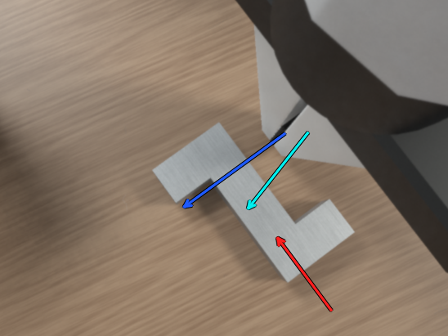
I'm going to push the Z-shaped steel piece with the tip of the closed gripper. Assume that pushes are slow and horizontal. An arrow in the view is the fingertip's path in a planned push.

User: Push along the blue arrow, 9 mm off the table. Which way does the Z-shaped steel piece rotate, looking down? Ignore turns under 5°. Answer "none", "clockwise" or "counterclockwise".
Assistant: counterclockwise
